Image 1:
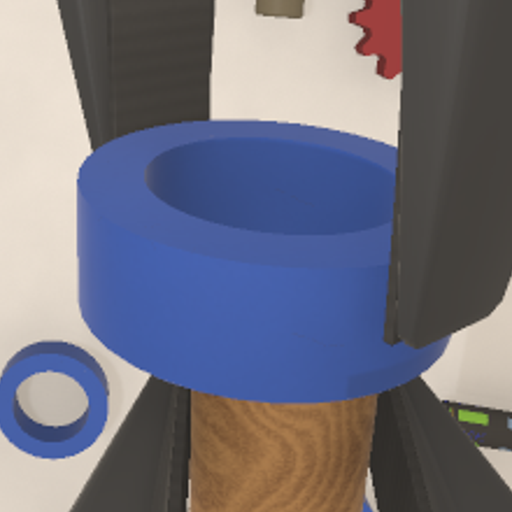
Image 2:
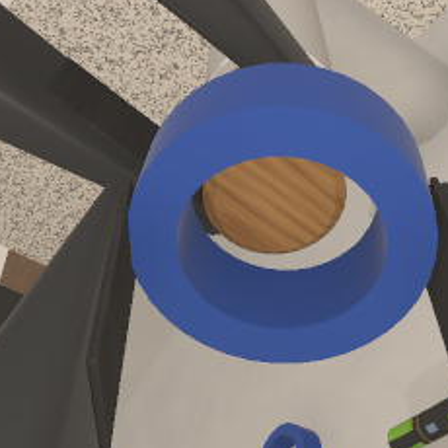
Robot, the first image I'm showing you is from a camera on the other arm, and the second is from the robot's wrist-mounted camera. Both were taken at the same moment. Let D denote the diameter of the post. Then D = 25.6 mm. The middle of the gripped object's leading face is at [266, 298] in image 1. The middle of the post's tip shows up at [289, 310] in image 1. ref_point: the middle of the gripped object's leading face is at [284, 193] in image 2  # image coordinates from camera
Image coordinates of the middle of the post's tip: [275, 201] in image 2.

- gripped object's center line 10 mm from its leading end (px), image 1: [273, 227]
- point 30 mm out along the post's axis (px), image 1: [301, 84]
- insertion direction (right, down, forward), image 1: [-0.01, 0.87, 0.49]
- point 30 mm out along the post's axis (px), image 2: [279, 311]
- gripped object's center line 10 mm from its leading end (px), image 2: [282, 226]
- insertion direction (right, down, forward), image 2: [0.05, -0.51, 0.86]
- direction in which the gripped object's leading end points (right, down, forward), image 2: [0.12, -0.51, 0.85]
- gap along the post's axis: 2.0 mm
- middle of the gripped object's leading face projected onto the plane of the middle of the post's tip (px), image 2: [284, 187]
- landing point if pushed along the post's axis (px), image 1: [265, 312]
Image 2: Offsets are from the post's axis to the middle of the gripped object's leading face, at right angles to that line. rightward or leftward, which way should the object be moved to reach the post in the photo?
leftward
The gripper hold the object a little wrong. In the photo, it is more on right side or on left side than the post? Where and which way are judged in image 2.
Right side
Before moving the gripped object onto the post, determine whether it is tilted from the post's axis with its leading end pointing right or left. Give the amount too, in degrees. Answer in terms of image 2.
4° right
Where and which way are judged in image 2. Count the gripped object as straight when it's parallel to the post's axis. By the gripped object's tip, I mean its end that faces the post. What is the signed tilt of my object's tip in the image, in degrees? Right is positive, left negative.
4°
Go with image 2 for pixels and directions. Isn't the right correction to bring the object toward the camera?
No
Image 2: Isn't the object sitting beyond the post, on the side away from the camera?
No
